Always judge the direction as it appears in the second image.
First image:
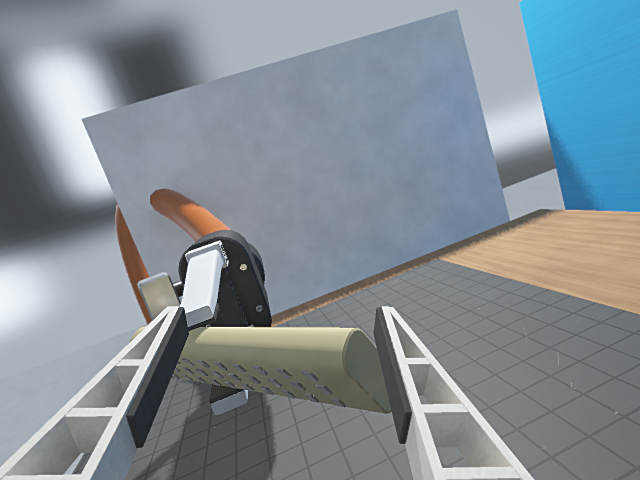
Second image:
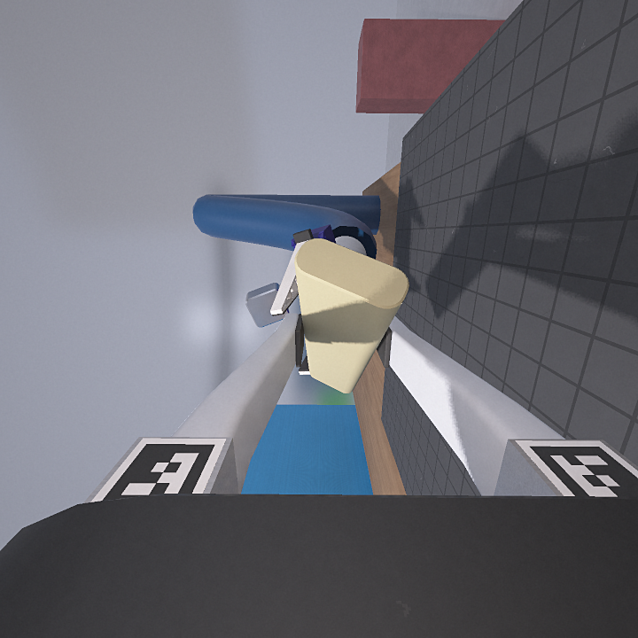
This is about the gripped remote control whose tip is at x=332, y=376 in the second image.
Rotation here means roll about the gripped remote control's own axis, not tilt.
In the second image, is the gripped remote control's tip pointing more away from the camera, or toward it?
Away
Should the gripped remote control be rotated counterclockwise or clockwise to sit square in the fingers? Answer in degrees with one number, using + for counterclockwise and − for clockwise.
+26
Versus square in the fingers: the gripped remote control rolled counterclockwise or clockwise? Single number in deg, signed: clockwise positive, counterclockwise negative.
+26
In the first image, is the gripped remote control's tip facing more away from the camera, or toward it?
Toward
